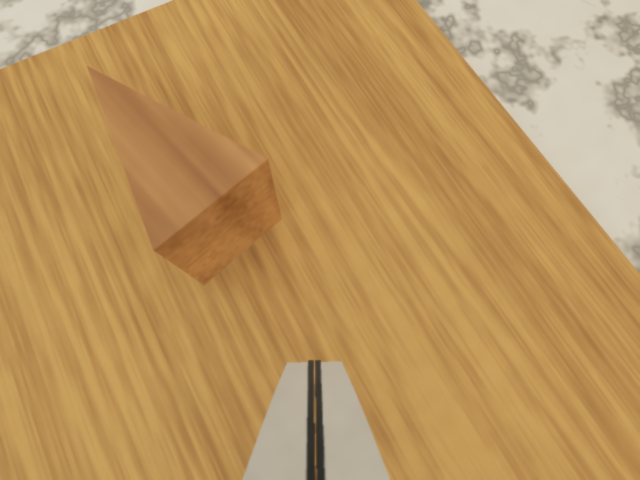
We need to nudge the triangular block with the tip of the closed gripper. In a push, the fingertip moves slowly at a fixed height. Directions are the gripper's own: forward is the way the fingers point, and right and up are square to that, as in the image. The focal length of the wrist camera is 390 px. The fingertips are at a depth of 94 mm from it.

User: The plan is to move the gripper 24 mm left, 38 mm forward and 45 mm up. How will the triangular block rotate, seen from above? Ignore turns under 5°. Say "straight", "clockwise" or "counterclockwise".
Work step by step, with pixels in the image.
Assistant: The push goes from [314, 383] to [225, 164].
In the image, it goes mostly up.
The center of mass is at [193, 189]. Projected to the push's height, it's at [187, 181].
The push's line passes right of the center of mass.
Pushing up, right of the center of mass, turns it counterclockwise.
Answer: counterclockwise

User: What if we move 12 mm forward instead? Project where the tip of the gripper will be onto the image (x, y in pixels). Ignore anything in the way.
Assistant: [314, 350]

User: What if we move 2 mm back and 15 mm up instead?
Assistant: [314, 337]
